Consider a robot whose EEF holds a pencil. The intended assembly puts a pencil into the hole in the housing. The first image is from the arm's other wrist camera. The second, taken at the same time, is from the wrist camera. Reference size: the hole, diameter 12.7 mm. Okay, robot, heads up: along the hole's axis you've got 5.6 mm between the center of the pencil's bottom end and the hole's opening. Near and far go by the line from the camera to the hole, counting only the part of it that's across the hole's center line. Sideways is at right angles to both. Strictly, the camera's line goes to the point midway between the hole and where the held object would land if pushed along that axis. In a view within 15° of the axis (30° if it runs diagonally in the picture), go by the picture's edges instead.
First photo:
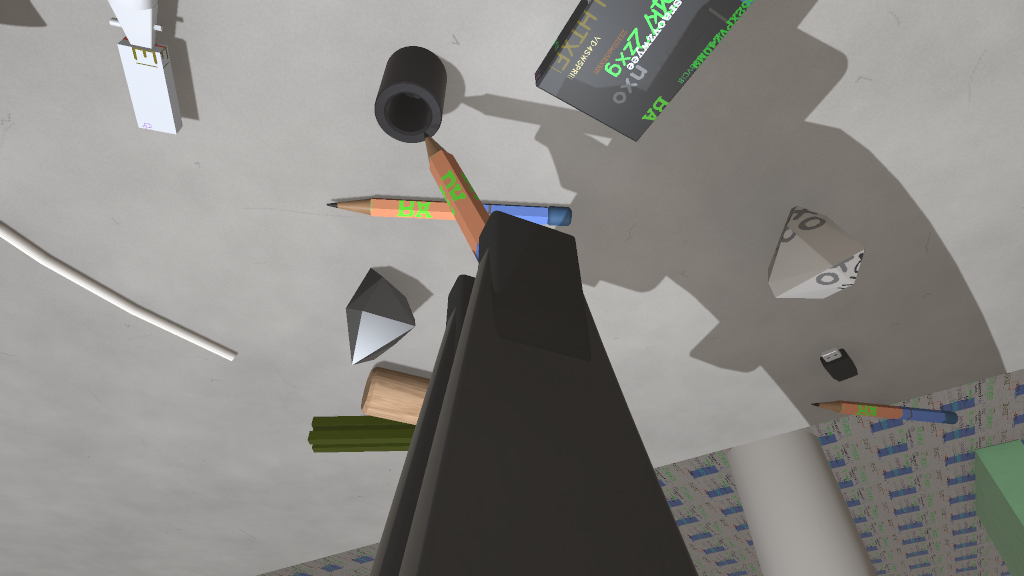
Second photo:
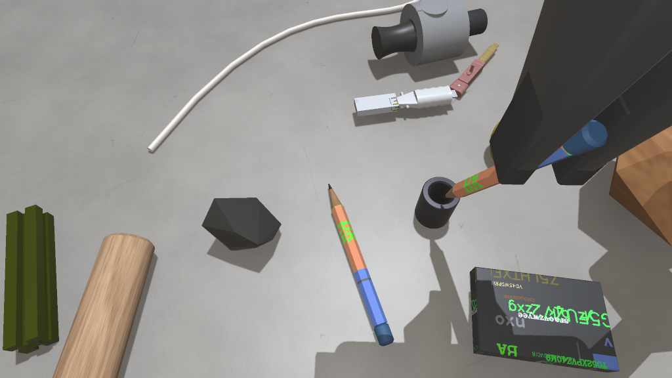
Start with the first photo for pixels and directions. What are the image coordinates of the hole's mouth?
(408, 114)

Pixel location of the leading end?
(424, 133)

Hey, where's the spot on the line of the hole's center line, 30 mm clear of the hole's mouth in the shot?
(395, 172)

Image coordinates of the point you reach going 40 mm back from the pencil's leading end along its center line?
(467, 208)

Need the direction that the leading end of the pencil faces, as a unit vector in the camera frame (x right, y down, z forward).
[-0.36, -0.65, 0.67]

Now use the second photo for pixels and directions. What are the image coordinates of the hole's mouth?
(441, 192)

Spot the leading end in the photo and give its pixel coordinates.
(443, 197)

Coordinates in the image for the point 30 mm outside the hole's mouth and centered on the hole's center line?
(456, 160)

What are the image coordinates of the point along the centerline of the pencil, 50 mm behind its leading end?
(500, 173)

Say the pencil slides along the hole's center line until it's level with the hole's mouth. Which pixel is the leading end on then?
(441, 202)

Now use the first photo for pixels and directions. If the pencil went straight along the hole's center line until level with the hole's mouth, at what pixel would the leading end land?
(426, 123)

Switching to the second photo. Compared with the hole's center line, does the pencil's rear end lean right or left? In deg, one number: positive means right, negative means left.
17

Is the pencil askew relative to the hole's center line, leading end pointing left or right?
left

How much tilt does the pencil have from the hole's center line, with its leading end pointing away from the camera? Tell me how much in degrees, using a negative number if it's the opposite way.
11

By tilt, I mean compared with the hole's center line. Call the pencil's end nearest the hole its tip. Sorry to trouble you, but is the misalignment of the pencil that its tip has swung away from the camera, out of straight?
Yes

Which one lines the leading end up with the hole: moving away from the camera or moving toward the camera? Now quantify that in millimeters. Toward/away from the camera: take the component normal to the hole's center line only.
away, 5.5 mm

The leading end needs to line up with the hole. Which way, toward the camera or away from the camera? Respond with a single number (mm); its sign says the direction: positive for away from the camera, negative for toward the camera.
5.5

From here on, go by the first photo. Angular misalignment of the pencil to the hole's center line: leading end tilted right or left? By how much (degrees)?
left, 19°

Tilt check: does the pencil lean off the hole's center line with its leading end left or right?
left
